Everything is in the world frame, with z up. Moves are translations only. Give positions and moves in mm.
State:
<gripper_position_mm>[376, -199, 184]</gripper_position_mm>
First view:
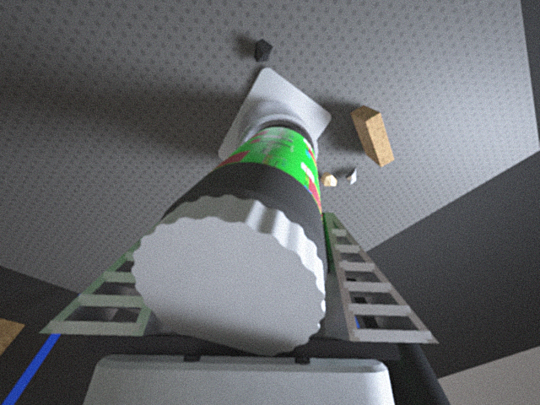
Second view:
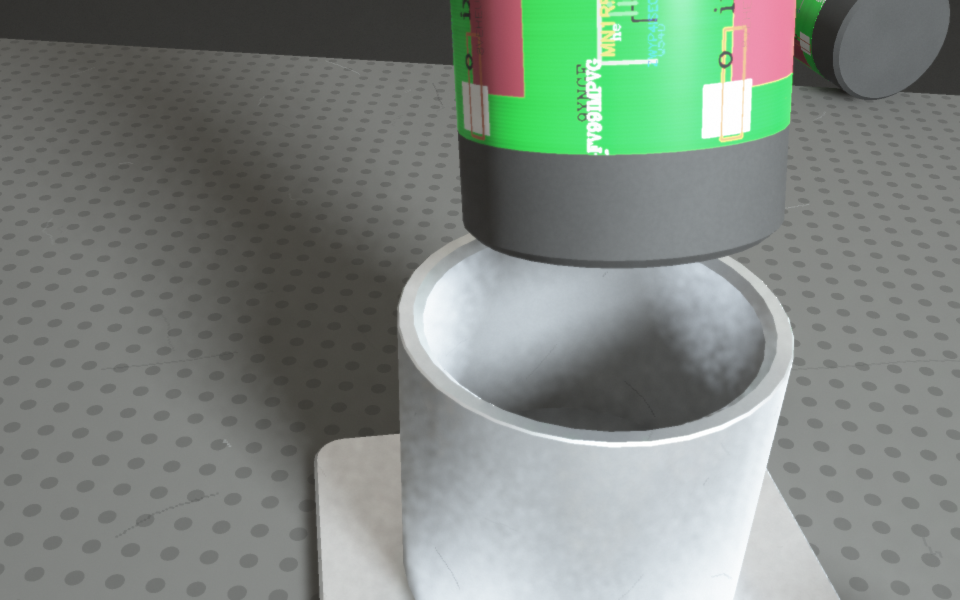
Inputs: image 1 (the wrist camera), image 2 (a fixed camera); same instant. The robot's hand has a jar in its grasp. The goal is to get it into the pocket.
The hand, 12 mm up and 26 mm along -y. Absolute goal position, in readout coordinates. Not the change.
[376, -225, 196]
